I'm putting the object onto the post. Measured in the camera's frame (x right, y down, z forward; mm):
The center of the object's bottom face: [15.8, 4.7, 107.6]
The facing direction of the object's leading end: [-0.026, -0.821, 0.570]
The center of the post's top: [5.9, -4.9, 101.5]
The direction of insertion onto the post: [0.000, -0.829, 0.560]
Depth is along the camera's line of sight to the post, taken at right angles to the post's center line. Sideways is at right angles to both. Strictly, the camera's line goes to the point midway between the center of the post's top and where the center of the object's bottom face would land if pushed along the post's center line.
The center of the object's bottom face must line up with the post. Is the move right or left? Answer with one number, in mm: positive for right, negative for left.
-8.6
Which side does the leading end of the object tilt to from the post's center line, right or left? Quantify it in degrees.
Left, 2 degrees
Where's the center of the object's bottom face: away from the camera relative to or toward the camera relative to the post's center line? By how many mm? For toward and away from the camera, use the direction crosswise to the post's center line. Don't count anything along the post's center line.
Away, 11.6 mm
